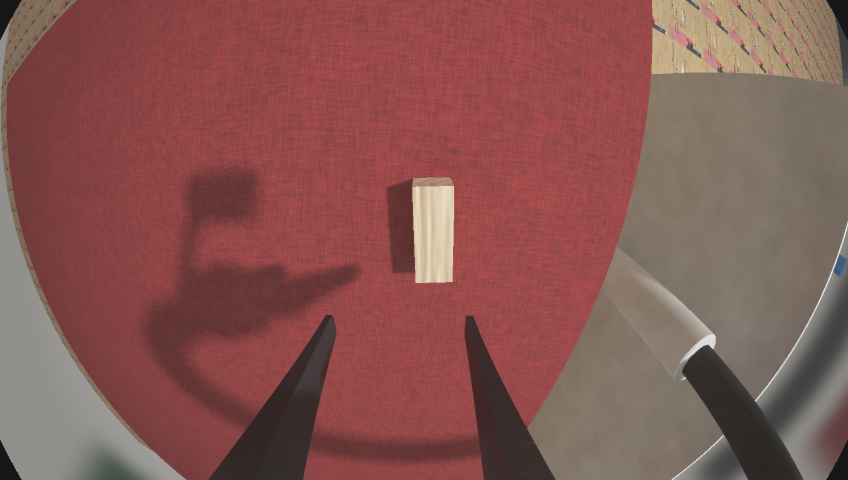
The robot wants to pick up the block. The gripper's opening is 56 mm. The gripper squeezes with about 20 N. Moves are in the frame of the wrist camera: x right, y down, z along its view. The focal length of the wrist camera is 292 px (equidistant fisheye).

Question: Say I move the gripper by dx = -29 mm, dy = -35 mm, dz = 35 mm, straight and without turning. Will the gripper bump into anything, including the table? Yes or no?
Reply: No

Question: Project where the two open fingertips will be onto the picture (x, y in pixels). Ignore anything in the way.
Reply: (304, 242) and (402, 241)

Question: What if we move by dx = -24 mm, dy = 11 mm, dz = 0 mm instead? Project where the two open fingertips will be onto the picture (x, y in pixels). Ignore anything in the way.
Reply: (289, 341) and (409, 347)

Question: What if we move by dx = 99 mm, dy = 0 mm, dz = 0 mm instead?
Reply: (557, 319) and (645, 307)

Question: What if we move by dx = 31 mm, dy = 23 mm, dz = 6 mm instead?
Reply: (408, 369) and (525, 363)

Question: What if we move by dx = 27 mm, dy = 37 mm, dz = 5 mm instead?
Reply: (398, 394) and (515, 389)

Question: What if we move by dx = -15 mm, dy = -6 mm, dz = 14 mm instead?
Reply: (314, 301) and (430, 302)

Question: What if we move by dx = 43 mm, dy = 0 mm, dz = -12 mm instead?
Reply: (436, 334) and (570, 325)

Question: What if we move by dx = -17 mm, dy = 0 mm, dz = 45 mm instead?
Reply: (329, 300) and (424, 301)

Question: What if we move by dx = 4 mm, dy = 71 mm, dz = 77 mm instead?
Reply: (377, 384) and (453, 384)
